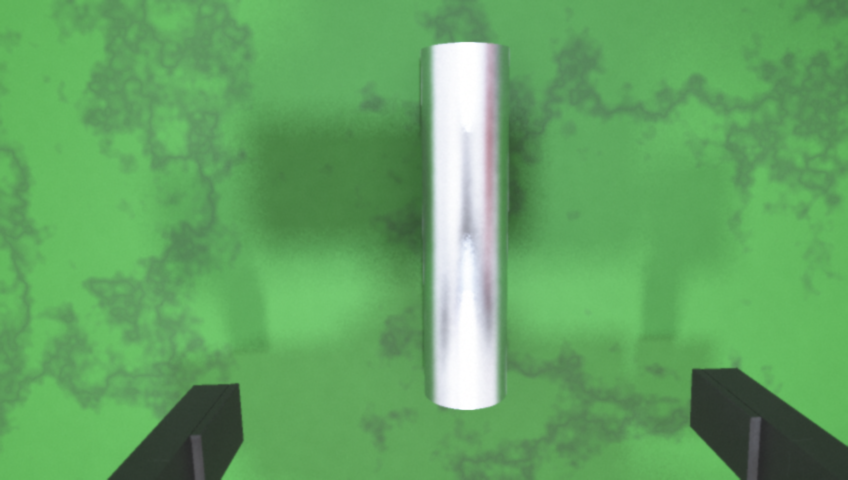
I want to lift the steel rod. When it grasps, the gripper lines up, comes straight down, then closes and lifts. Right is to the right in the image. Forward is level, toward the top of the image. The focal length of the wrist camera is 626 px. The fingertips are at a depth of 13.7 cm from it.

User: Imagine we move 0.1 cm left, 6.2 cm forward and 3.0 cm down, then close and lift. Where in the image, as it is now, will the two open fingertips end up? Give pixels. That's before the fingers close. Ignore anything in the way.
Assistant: (259, 124) and (651, 112)

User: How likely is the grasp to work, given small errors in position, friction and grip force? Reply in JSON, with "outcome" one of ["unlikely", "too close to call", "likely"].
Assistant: {"outcome": "likely"}

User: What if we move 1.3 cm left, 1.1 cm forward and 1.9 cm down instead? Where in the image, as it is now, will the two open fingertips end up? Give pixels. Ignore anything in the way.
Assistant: (209, 337) and (607, 325)

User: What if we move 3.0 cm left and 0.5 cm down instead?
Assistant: (117, 401) and (550, 388)
